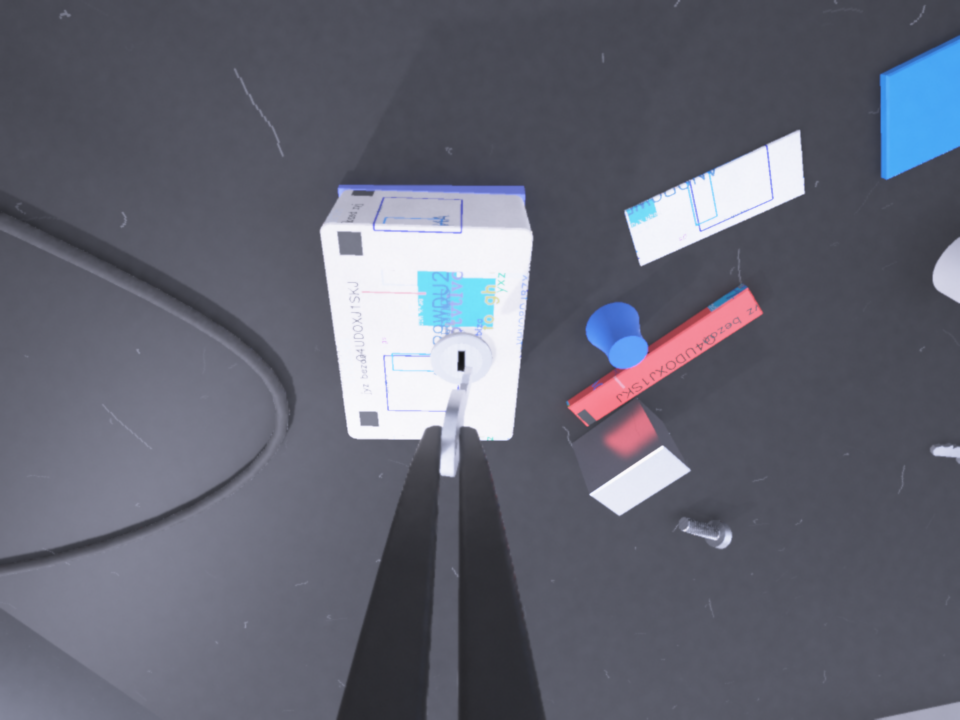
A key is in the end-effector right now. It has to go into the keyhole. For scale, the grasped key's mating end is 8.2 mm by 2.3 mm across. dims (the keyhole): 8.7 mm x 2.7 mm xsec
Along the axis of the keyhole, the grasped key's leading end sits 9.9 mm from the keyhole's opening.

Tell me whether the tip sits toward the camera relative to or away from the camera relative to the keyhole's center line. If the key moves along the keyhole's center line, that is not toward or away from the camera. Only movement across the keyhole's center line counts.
toward

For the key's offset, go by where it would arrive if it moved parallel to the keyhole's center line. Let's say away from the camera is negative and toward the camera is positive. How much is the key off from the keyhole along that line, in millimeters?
+4 mm

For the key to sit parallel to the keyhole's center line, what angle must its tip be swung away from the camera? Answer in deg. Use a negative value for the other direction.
-6

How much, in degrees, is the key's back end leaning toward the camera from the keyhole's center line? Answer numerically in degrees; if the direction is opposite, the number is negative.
6

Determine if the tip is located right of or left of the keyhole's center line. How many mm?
right, 3 mm

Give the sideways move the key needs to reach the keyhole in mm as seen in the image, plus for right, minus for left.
-3 mm

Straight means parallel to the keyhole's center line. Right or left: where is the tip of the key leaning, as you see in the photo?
right

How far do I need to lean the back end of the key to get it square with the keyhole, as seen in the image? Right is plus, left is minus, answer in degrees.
8°

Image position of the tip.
(469, 370)

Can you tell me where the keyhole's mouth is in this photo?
(461, 361)

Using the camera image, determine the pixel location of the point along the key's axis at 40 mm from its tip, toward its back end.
(449, 448)

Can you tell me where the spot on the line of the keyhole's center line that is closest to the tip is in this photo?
(461, 379)

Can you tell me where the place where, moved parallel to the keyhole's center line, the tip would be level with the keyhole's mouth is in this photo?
(469, 352)
